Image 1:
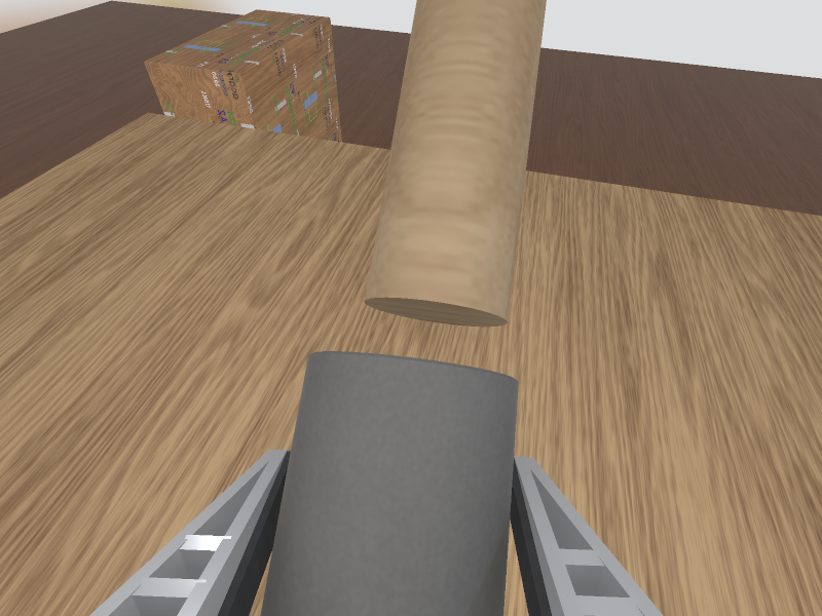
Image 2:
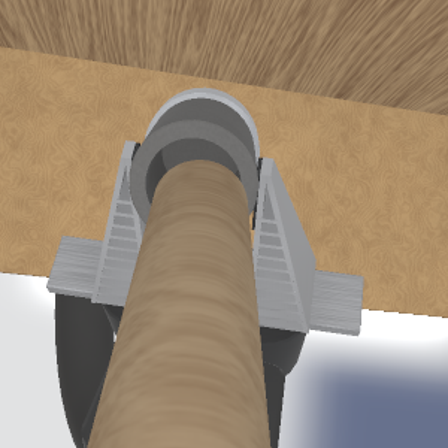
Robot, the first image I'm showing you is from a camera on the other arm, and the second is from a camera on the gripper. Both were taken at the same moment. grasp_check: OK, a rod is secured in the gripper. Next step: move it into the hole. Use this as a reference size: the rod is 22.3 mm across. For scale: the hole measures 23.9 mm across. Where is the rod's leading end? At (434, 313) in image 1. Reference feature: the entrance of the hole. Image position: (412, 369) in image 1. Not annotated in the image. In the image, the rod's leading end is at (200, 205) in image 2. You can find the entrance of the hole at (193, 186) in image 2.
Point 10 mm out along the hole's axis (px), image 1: (420, 307)
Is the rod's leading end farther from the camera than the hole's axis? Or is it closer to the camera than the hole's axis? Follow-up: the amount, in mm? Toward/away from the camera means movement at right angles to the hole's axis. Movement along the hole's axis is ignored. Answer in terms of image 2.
2 mm farther
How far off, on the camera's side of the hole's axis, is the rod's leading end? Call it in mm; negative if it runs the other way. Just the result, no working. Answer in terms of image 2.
-2
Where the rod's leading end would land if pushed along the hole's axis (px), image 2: (202, 194)
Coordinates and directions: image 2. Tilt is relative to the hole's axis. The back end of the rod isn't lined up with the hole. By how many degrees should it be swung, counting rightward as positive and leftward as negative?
-2°
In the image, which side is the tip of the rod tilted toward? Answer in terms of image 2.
Left
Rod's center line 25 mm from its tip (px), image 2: (196, 253)
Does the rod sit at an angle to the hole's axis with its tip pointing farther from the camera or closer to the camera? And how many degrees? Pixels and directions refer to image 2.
5 degrees closer
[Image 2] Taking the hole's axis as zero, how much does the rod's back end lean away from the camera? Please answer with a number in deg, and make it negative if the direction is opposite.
5
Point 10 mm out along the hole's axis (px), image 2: (190, 198)
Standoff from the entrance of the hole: 9 mm
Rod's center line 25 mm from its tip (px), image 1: (456, 165)
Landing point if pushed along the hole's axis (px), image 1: (428, 370)
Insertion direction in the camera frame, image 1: [-0.13, 0.96, -0.23]
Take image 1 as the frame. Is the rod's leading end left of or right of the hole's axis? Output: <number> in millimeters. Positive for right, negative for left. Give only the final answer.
2
